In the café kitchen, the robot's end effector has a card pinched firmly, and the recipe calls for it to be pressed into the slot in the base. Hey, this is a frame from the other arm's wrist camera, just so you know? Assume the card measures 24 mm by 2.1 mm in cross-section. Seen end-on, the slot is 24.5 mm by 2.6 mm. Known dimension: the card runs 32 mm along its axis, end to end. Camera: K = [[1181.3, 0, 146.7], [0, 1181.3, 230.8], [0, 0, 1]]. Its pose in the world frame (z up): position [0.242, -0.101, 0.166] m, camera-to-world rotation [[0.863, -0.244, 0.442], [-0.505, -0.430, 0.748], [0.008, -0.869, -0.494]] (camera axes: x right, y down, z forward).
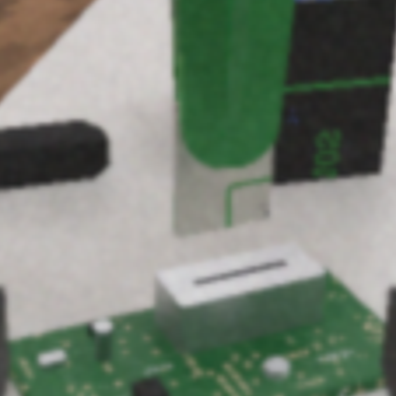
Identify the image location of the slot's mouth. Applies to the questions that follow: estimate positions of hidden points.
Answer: (240, 272)
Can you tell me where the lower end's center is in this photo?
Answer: (222, 227)
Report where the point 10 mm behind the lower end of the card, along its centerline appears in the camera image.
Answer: (222, 187)
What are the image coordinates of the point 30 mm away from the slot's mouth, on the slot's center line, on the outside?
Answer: (246, 159)
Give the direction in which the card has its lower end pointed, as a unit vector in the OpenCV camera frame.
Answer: [0.01, 0.90, 0.43]
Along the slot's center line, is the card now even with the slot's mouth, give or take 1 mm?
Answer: No
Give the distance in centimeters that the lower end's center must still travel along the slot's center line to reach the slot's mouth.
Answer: 1.3 cm
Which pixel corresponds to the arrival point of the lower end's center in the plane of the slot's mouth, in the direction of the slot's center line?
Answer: (219, 275)
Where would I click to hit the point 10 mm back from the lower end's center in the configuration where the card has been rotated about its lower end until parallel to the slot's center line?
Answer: (223, 189)
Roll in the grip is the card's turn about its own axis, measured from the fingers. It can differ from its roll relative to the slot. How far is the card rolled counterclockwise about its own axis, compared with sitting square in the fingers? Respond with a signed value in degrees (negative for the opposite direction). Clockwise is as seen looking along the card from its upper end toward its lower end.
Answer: 20
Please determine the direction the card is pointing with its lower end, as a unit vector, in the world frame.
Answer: [-0.03, -0.07, -1.00]
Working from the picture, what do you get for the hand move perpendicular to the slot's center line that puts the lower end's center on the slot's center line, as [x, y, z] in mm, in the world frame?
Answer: [5.0, -1.3, 0.0]
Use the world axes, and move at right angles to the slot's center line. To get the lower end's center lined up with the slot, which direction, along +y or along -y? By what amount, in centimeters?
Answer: -y, 0.1 cm
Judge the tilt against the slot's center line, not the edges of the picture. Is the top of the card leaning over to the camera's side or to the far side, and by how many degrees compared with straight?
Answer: To the far side, 4 degrees.
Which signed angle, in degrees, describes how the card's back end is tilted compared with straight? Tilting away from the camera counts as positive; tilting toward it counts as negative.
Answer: +4°
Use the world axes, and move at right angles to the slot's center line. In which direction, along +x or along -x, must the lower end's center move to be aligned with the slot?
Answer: +x
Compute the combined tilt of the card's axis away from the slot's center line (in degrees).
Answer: 4 degrees
